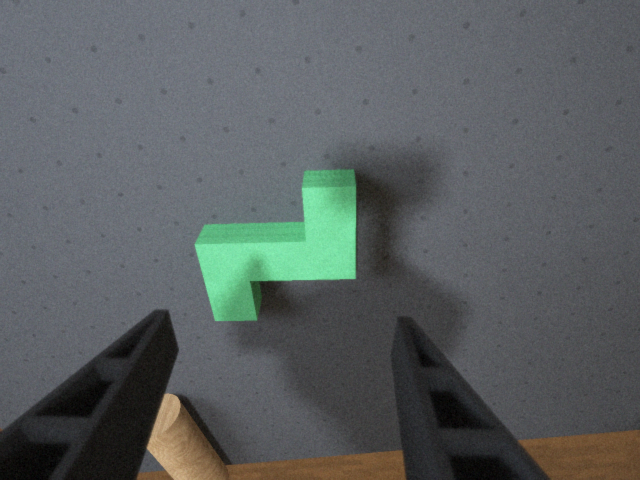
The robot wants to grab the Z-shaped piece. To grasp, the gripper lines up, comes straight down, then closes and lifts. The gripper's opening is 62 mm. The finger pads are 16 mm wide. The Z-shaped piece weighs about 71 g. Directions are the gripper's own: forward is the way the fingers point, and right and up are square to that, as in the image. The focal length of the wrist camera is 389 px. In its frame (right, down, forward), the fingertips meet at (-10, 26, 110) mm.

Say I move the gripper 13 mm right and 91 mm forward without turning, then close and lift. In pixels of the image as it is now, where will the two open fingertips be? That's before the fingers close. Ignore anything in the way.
(264, 188) and (394, 192)

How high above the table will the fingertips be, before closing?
23 mm

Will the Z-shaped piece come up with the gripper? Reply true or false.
false
